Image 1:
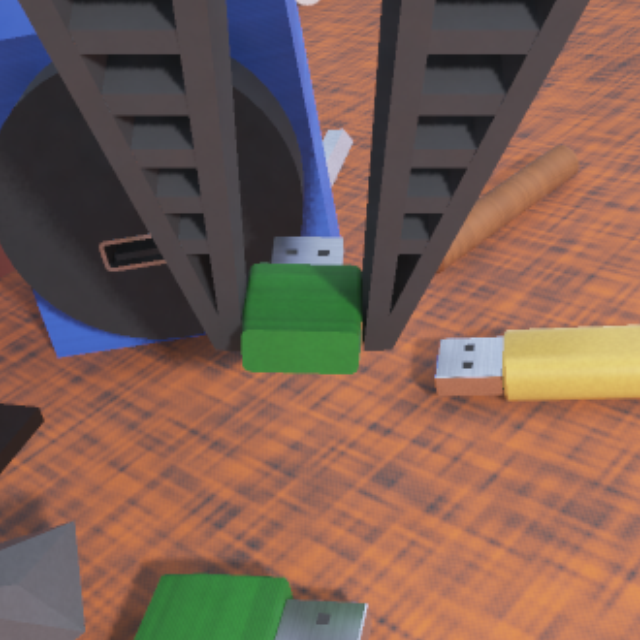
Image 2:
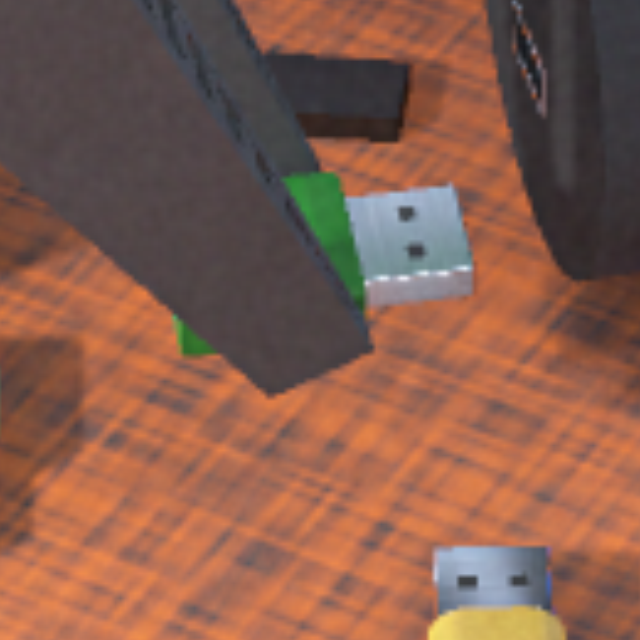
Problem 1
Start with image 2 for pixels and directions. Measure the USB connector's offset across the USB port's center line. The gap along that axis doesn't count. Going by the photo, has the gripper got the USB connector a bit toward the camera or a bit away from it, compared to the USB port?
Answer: A bit toward the camera, 28.4 mm.
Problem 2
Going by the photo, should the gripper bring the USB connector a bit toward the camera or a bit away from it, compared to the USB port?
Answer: A bit away from the camera, 28.4 mm.
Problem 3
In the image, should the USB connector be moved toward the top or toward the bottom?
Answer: Top
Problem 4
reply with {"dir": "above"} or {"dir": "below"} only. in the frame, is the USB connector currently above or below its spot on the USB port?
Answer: {"dir": "below"}
